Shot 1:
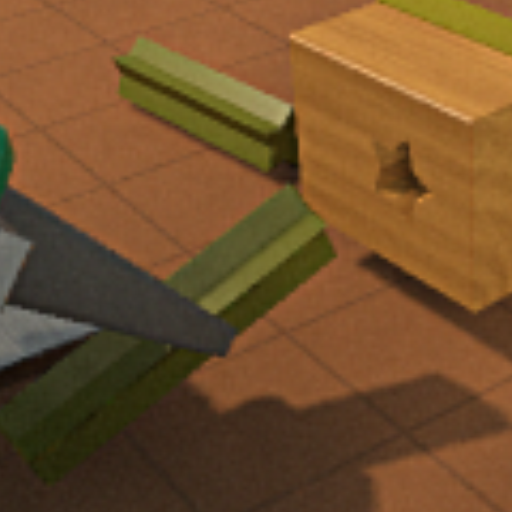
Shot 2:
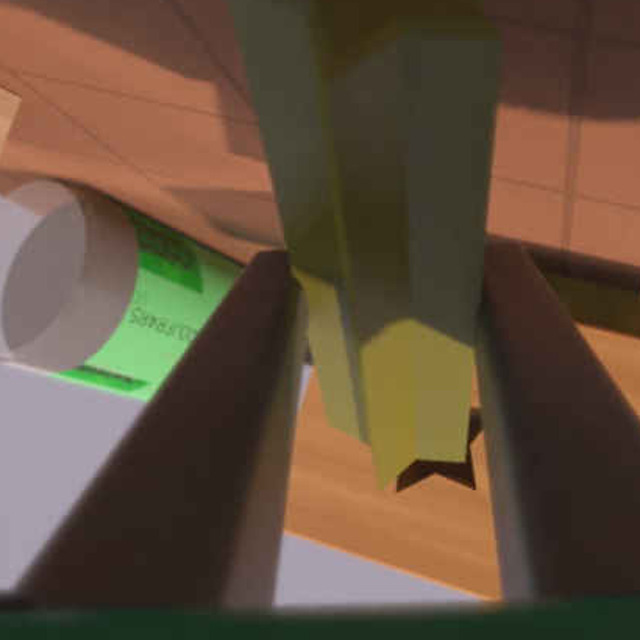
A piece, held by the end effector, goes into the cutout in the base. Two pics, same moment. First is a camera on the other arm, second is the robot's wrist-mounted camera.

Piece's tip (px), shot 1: (310, 216)
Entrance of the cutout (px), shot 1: (398, 178)
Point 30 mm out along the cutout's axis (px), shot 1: (292, 225)
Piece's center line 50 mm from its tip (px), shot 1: (127, 361)
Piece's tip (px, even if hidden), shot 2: (402, 424)
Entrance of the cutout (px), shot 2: (433, 434)
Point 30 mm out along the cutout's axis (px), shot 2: (395, 418)
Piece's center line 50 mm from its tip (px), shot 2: (389, 216)
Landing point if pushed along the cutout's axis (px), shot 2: (433, 436)
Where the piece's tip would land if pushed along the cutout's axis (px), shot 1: (398, 176)
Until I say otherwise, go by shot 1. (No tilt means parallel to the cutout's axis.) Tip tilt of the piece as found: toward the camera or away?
As found, the tip is tilted 16° toward the camera.
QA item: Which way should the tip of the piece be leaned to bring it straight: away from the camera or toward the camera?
The tip should be leaned 16° away from the camera.
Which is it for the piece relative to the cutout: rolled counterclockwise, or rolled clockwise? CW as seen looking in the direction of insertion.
Counterclockwise
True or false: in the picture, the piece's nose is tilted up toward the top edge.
True
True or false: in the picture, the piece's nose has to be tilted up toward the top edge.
False
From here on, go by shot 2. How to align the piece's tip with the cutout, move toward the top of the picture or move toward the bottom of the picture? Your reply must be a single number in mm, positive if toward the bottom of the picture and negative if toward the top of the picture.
-0.4
